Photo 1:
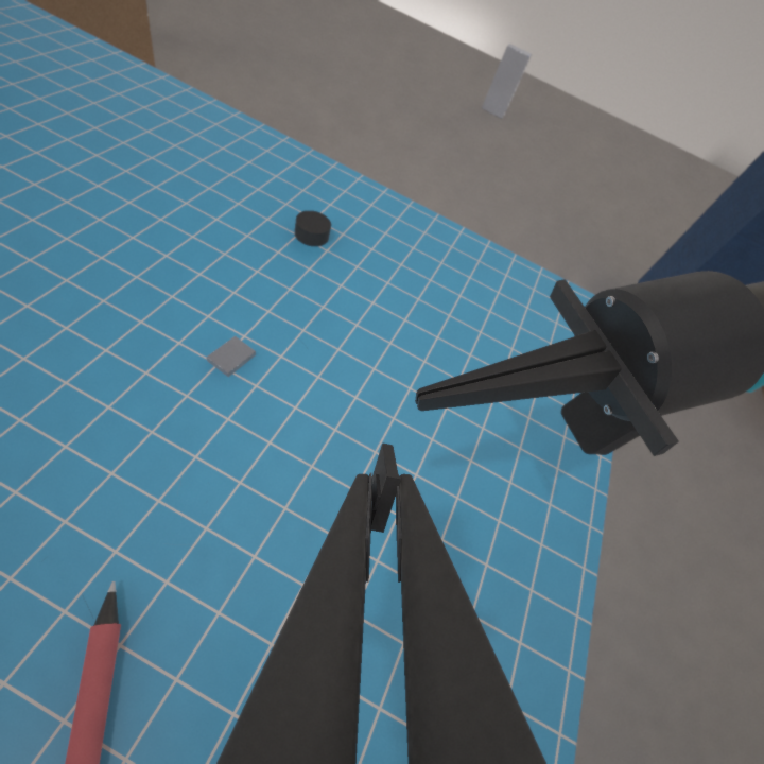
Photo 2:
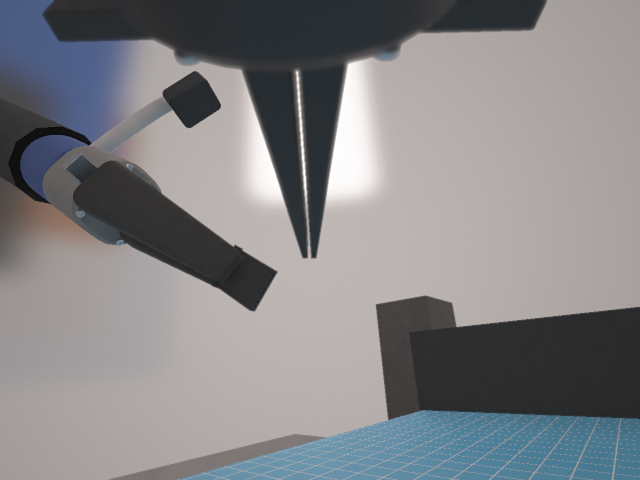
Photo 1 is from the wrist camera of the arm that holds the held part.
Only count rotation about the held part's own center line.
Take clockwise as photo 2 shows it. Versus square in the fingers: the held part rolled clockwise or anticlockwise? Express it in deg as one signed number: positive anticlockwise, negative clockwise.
15
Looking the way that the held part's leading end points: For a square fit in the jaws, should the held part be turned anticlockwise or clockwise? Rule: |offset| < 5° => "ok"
anticlockwise
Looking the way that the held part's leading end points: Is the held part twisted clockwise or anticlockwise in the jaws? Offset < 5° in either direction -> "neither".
clockwise
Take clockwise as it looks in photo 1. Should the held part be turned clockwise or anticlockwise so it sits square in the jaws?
anticlockwise
